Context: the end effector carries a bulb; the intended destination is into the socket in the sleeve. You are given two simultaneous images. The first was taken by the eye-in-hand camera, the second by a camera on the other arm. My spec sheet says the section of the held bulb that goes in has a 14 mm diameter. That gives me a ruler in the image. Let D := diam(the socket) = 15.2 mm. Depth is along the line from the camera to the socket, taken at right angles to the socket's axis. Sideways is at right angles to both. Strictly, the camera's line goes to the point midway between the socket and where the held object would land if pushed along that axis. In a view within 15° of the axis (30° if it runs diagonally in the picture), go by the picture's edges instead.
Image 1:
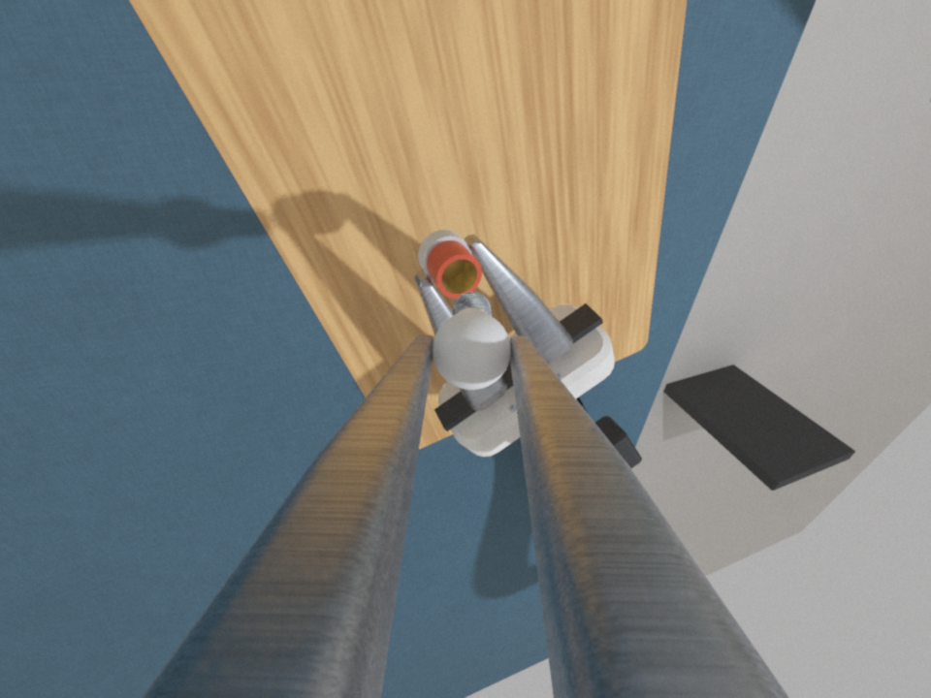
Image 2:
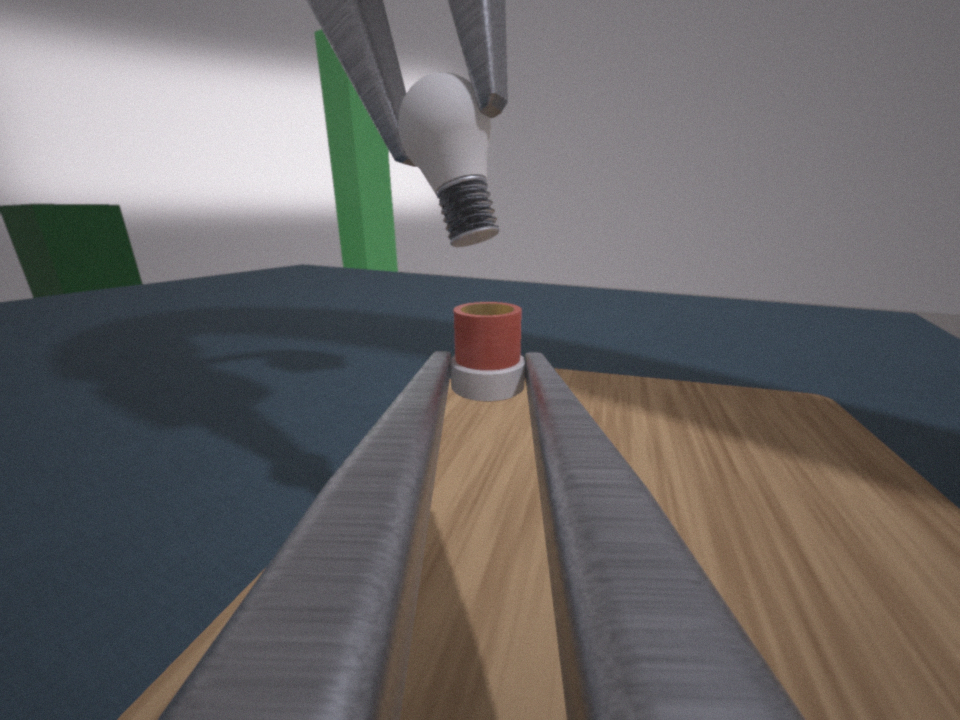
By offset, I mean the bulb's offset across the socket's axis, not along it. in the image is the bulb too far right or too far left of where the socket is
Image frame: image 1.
too far left
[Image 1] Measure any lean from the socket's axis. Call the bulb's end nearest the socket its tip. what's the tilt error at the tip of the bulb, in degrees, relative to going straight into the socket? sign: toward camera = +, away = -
-16°
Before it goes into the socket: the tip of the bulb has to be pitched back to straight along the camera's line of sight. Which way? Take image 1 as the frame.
Toward the lens
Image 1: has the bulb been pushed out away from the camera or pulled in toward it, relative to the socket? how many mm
pushed out away from the camera, 1.6 mm
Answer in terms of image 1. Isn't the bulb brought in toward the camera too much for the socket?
No
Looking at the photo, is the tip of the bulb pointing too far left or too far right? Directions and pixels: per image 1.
It's pointing too far right.
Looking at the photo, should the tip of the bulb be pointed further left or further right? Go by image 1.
It should be pointed further left.
